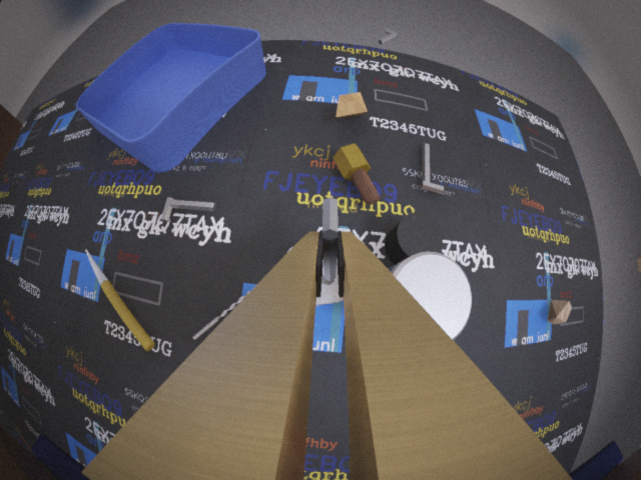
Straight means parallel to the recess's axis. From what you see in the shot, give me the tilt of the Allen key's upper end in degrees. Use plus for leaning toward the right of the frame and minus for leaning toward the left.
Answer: -3°

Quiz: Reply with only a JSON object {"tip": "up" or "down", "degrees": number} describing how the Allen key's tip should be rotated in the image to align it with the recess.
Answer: {"tip": "up", "degrees": 21}

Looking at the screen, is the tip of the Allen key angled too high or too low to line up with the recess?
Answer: Too low

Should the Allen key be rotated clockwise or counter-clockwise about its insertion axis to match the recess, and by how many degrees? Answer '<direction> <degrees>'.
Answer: counter-clockwise 10

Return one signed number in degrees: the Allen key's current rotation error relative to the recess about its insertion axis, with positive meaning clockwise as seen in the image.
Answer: 10

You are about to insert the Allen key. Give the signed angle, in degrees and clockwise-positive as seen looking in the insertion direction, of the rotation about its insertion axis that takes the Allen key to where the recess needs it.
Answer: -10°
